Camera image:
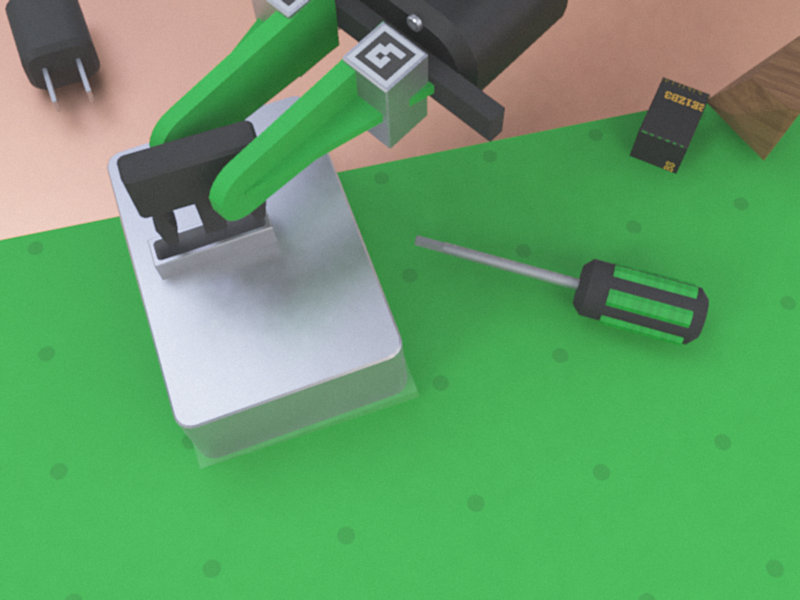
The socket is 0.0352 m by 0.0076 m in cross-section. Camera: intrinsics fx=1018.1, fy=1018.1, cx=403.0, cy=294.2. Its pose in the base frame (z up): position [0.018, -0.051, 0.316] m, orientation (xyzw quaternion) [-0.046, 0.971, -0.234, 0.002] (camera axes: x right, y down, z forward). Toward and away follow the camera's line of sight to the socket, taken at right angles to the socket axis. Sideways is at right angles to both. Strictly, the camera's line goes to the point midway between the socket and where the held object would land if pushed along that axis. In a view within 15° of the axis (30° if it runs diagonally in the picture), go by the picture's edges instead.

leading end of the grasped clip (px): (215, 222)
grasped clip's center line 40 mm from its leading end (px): (187, 151)
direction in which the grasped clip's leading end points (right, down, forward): [0.02, 0.41, 0.91]
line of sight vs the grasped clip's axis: 31°
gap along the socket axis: 4.8 mm
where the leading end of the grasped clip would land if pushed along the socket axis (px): (218, 230)

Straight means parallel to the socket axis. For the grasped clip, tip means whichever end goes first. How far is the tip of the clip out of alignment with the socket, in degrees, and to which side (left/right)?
2 degrees, left

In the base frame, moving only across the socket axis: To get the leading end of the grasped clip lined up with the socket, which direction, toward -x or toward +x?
+x

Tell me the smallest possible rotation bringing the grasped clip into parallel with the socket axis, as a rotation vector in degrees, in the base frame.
[1, 2, 0]

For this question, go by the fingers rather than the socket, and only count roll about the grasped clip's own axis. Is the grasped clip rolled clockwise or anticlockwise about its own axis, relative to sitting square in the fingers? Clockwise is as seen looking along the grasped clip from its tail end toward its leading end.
clockwise

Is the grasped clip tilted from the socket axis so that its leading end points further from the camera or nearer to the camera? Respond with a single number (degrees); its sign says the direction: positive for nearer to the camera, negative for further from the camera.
-2

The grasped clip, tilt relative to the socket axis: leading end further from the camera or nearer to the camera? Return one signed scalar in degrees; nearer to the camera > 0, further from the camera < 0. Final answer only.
-2

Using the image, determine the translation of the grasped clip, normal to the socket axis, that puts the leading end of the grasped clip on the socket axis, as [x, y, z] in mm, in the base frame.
[2.6, 1.2, -0.2]

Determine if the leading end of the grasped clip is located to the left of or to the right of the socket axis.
right

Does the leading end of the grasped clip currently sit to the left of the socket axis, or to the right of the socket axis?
right
